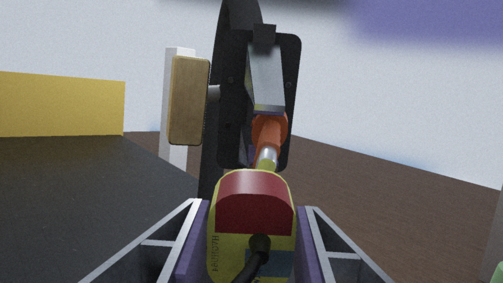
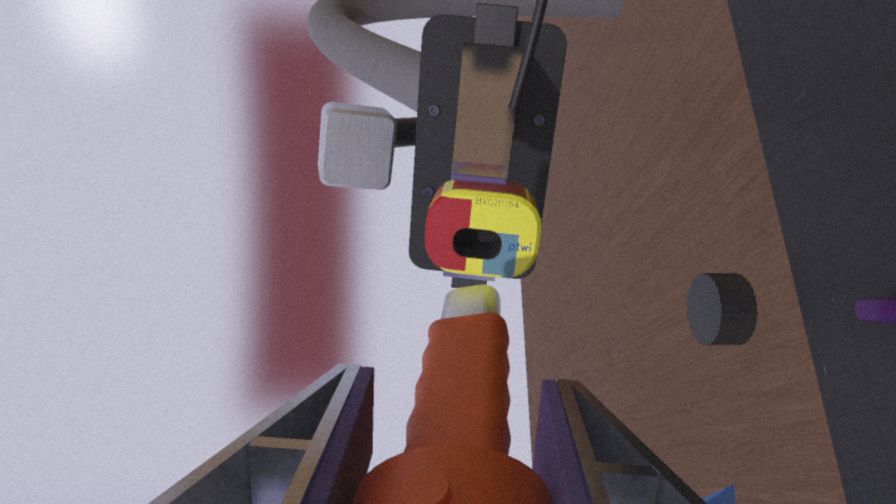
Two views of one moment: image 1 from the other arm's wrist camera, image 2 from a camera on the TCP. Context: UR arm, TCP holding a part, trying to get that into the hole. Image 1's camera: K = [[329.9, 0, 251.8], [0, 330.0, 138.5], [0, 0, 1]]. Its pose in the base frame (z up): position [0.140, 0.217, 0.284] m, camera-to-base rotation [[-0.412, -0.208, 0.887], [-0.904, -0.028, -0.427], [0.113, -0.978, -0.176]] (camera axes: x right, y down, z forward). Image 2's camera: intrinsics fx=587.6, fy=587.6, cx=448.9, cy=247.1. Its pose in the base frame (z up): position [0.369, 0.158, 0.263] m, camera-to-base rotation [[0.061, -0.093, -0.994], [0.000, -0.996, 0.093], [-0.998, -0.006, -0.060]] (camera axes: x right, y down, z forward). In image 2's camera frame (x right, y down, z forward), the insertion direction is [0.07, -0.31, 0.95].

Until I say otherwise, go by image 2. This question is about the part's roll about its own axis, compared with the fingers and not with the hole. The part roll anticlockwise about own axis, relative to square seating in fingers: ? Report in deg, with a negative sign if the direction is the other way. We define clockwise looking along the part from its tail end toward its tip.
14
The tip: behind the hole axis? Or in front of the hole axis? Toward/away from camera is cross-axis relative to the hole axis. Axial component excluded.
behind
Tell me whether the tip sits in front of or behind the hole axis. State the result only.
behind
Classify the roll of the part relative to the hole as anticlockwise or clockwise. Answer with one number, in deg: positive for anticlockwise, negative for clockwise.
16
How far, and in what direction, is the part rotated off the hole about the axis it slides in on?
16 degrees counterclockwise
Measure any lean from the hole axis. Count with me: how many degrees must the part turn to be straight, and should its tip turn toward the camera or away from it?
5 degrees, away from the camera.
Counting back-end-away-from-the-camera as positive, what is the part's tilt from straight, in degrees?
5 degrees
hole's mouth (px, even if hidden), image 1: (258, 209)
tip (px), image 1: (264, 171)
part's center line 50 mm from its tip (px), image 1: (269, 134)
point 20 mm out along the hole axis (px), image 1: (257, 181)
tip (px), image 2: (472, 300)
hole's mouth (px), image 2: (477, 243)
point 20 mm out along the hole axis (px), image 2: (474, 271)
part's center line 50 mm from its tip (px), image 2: (453, 482)
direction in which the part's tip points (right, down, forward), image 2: [0.09, -0.39, 0.92]
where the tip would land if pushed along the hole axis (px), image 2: (476, 254)
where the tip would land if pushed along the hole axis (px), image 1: (268, 210)
